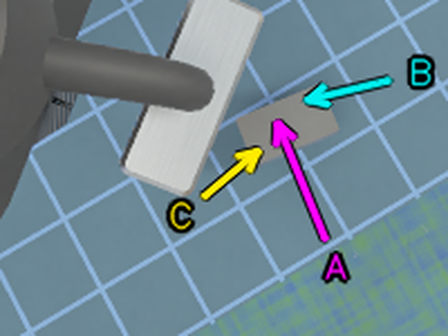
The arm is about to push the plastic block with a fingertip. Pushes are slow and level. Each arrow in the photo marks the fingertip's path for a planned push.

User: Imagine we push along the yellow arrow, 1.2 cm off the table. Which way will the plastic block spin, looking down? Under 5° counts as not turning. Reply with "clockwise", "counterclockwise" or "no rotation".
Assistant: no rotation
